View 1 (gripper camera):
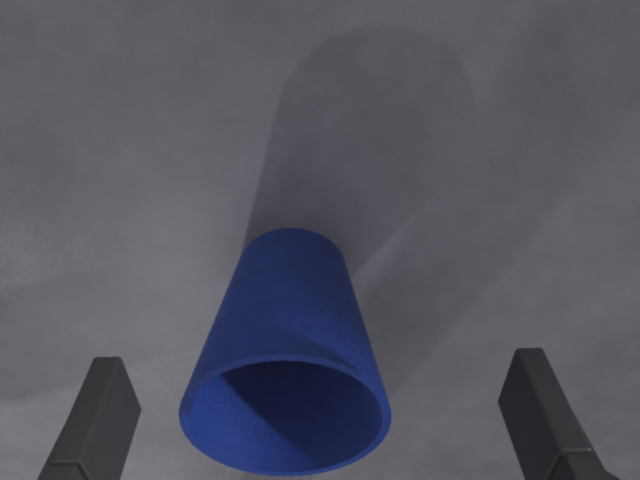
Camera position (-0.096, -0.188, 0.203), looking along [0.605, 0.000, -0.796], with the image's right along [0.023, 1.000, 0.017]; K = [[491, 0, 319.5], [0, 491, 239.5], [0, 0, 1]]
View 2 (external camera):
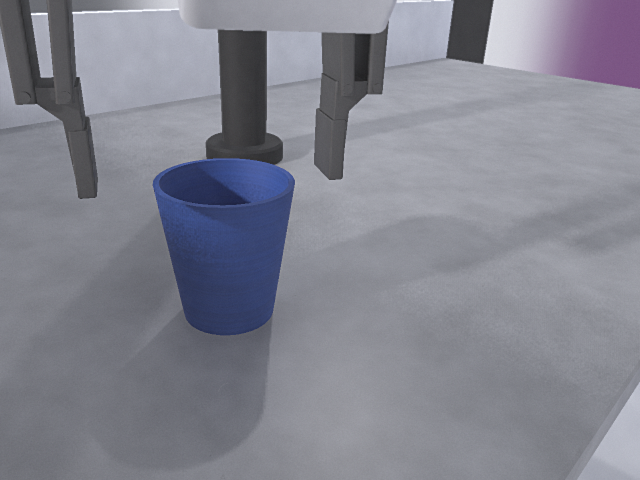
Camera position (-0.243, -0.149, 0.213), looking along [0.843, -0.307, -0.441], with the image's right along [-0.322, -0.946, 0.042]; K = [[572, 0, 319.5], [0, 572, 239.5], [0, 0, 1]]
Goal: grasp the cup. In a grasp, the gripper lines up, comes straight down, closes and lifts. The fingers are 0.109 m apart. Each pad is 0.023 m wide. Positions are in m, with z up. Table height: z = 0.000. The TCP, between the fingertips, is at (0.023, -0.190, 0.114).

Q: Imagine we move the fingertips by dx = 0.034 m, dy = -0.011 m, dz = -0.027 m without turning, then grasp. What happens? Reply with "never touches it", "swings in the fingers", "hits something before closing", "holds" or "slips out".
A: holds
